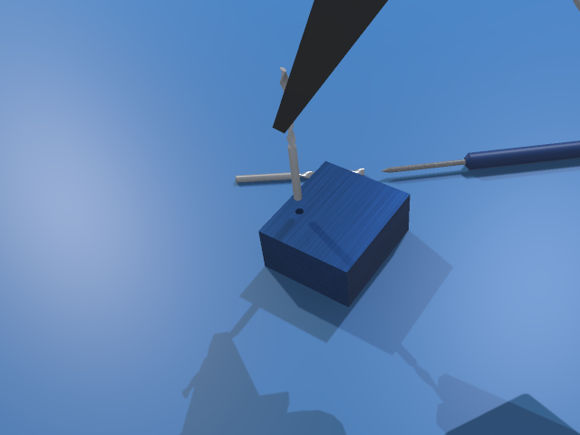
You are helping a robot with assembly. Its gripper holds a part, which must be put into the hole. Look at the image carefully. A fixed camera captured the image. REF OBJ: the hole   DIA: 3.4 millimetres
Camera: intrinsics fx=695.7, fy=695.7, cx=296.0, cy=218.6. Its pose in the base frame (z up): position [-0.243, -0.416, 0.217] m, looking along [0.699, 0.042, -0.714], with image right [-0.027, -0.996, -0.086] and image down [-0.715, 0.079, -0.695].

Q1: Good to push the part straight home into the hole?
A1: Yes. It's lined up and straight, so slide it straight in.

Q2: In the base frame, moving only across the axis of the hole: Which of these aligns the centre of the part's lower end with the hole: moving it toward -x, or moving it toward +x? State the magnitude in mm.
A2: 0.1 mm -x

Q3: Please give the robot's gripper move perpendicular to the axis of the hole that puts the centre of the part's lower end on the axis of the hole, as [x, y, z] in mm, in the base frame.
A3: [-0.1, 0.0, 0.0]

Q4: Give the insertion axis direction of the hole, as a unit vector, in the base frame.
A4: [0.00, 0.00, -1.00]

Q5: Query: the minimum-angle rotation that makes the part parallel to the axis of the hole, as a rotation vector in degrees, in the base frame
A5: [0, 0, 0]
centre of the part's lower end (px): (297, 198)
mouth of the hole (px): (299, 211)
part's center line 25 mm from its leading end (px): (292, 149)
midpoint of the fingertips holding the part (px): (284, 117)
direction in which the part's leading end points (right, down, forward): [0.08, 0.70, 0.71]

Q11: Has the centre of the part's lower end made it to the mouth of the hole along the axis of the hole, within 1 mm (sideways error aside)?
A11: no
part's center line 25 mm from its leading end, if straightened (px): (292, 149)
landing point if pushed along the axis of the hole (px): (299, 211)
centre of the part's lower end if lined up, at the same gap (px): (297, 198)
